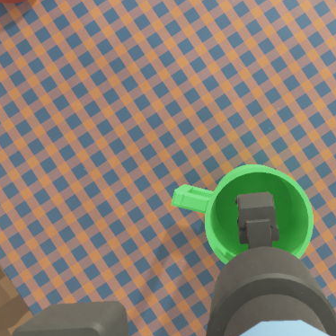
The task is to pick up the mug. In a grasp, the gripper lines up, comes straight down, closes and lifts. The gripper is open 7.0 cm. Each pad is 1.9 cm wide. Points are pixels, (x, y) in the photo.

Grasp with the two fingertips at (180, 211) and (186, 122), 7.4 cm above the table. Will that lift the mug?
Yes
